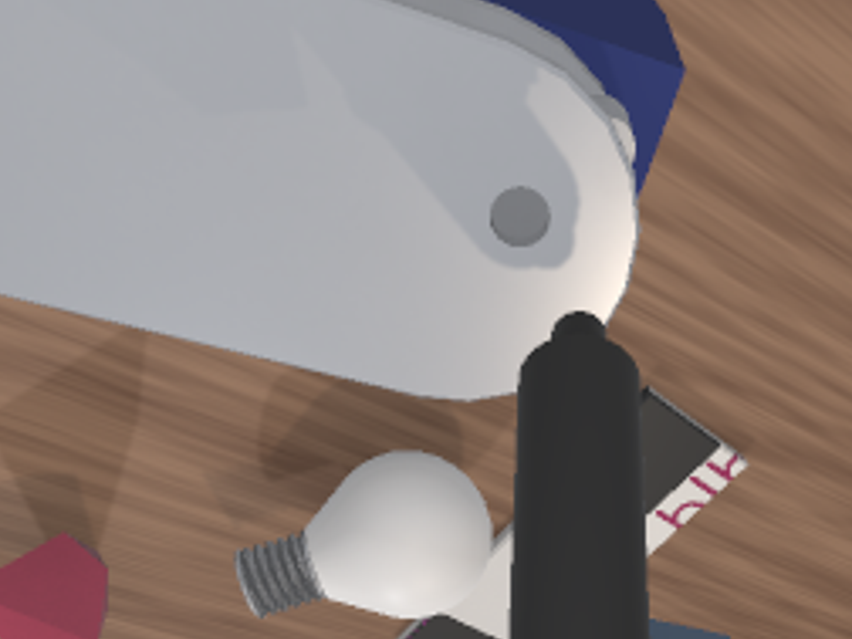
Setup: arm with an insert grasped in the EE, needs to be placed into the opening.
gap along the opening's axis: 6 mm
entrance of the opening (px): [520, 217]
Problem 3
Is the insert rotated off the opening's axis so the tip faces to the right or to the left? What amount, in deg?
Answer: 6 deg right
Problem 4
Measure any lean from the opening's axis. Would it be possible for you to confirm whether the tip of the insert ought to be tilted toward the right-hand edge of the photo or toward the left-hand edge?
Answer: It ought to be tilted toward the left-hand edge.
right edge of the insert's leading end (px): [606, 330]
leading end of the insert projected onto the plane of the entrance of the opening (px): [573, 293]
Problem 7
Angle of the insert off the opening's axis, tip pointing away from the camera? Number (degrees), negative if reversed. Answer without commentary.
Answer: -9
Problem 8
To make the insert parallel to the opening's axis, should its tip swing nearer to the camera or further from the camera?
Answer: further
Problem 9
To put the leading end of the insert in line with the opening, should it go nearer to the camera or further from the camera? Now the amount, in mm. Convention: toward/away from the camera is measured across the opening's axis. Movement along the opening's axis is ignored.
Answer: 7 mm nearer
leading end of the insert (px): [579, 332]
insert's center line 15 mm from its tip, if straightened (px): [595, 441]
